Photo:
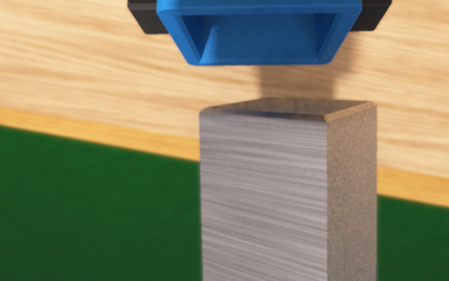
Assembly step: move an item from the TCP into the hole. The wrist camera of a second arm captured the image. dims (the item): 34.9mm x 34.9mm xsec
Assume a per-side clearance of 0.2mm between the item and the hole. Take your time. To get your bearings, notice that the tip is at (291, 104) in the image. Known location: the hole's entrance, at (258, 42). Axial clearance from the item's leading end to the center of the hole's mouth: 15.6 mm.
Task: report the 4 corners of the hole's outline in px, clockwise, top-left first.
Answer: (179, 17), (338, 14), (316, 60), (201, 62)

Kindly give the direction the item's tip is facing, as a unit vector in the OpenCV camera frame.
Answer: [-0.02, -1.00, -0.07]

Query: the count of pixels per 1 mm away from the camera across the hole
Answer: 1.3

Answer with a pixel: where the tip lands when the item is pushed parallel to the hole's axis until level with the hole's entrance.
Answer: (290, 48)

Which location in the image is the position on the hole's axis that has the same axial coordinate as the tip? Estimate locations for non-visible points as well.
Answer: (259, 100)

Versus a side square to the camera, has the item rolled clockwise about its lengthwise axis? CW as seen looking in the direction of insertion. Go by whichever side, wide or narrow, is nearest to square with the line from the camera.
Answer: no

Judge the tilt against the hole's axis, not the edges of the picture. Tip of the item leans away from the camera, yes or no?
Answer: No

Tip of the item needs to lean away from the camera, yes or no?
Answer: Yes

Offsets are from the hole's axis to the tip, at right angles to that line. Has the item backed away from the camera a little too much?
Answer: Yes

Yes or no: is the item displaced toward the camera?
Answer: No

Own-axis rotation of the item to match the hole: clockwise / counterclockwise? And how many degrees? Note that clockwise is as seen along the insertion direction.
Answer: clockwise, 33 deg
